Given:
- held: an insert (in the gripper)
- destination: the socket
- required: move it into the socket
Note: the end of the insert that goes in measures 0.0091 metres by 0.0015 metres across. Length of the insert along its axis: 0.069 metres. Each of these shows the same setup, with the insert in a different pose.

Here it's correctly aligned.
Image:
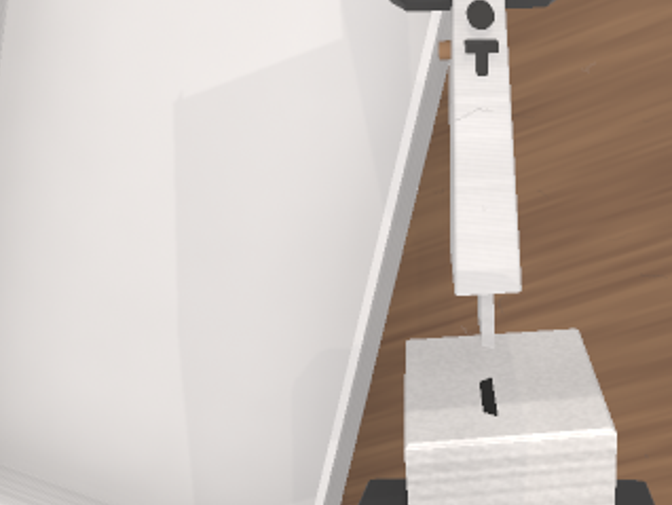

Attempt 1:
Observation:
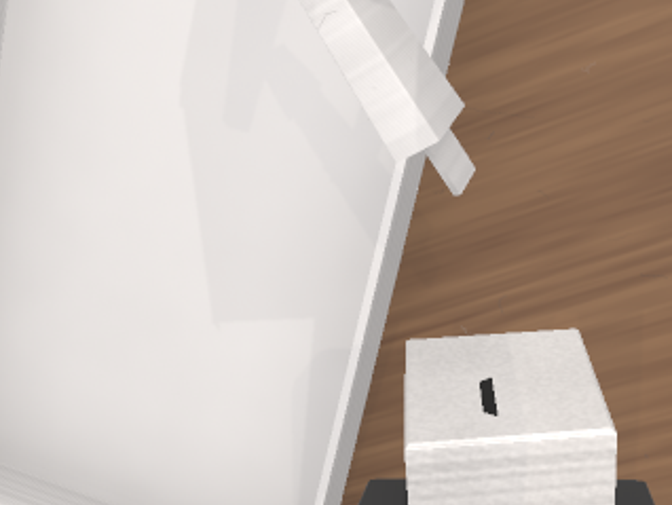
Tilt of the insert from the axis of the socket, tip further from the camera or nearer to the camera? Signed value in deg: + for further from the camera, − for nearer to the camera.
-2

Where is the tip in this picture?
(464, 183)

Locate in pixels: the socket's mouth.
(487, 396)

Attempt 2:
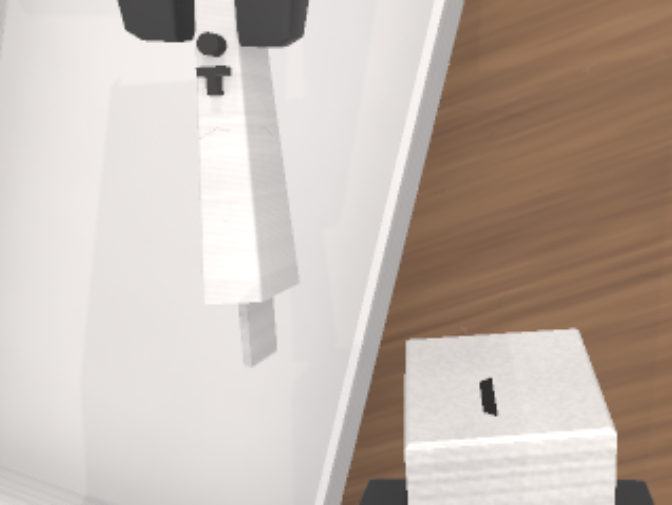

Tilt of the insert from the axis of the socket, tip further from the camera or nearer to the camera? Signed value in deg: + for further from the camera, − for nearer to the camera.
-16

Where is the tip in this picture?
(259, 359)

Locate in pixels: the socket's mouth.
(487, 396)

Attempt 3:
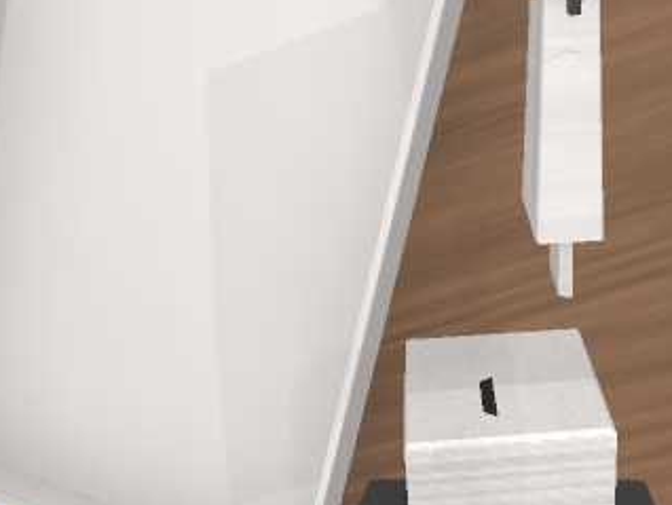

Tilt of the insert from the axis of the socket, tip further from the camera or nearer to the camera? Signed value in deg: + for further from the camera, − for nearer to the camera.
3

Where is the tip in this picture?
(559, 281)

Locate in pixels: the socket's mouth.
(487, 396)

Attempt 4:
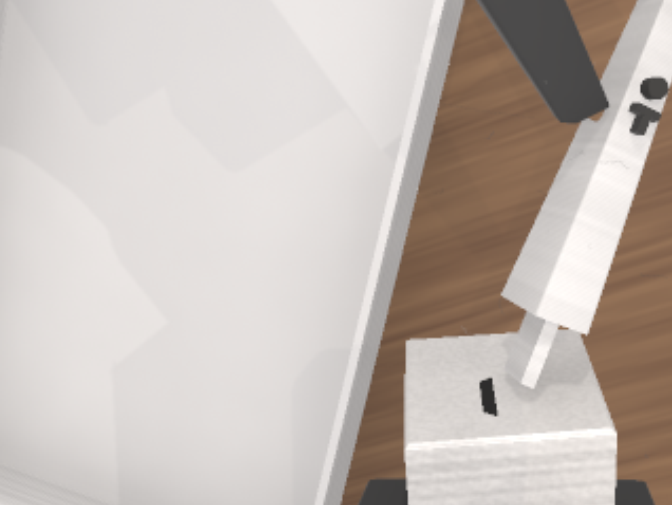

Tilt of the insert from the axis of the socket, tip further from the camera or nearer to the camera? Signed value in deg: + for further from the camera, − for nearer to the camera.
-23

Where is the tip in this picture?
(516, 377)

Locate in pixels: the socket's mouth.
(487, 396)

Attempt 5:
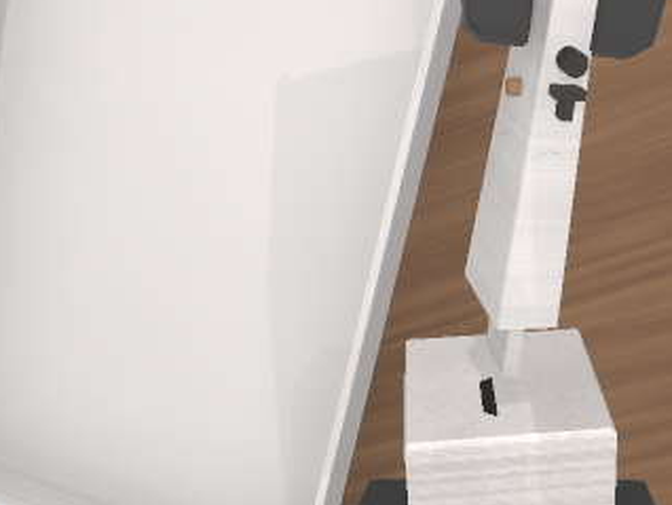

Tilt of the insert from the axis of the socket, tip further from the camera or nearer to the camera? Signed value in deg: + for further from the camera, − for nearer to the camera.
2

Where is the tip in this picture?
(498, 359)

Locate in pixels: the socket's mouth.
(487, 396)
